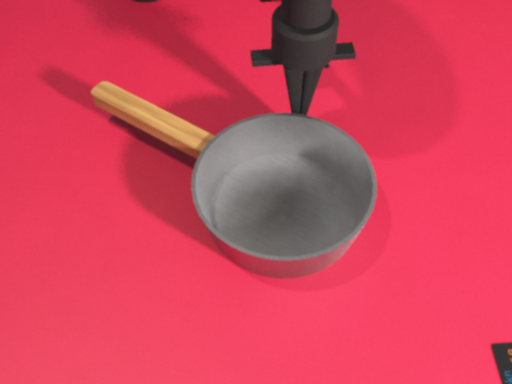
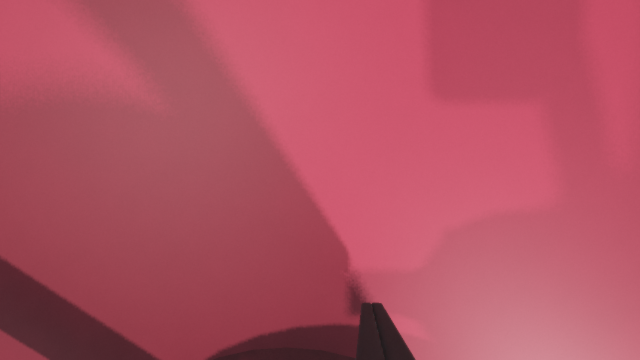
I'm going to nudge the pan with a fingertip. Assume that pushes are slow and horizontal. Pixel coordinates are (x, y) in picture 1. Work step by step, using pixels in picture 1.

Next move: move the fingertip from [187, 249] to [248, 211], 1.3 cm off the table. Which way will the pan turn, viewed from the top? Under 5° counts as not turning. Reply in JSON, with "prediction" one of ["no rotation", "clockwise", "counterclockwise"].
Center of mass: [273, 196]
Looking along the push, its line passes 0.1 cm left of the center of mass.
That leaves almost no lever to turn it.
Answer: {"prediction": "no rotation"}
